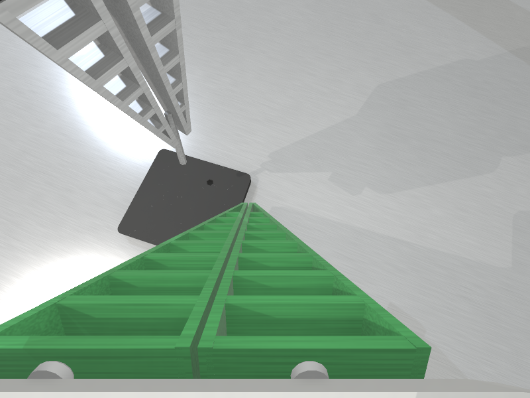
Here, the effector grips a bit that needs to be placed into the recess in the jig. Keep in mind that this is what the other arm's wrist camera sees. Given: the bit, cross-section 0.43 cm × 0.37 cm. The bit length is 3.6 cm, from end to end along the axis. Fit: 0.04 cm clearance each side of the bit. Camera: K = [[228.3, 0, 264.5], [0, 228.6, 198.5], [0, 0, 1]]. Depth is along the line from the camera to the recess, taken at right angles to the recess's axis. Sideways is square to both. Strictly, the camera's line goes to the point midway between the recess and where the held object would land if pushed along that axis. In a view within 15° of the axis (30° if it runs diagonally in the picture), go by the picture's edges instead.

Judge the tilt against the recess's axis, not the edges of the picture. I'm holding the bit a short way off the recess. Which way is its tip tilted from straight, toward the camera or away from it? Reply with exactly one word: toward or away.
toward
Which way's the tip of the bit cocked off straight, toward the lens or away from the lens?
Toward
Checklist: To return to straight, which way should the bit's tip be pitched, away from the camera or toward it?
The tip should be pitched 10° away from the camera.
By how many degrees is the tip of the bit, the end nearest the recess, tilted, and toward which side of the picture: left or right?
11° to the left
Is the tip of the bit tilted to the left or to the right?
The tip is tilted to the left.
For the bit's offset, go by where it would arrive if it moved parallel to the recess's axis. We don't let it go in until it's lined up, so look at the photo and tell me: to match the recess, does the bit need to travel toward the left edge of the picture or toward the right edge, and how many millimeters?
Toward the right edge, 9.1 mm
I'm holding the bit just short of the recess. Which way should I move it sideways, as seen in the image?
Right.
